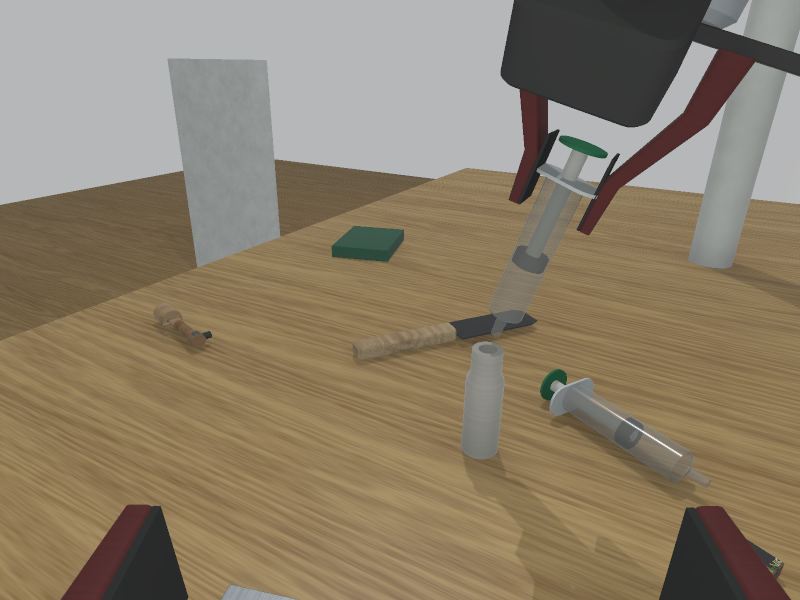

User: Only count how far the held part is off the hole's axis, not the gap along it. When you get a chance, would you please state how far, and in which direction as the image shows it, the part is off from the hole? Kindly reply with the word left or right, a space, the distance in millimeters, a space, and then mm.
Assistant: right 2.9 mm

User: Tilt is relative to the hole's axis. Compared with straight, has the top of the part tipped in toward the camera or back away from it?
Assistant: It has tipped 4 degrees in toward the camera.

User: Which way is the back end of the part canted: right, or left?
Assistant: It's canted right.

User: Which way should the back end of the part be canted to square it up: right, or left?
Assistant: It should be canted left.

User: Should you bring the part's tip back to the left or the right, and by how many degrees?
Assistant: The right, 17°

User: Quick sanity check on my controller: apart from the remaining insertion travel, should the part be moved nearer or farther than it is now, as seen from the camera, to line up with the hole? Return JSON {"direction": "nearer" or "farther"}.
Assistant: {"direction": "nearer"}
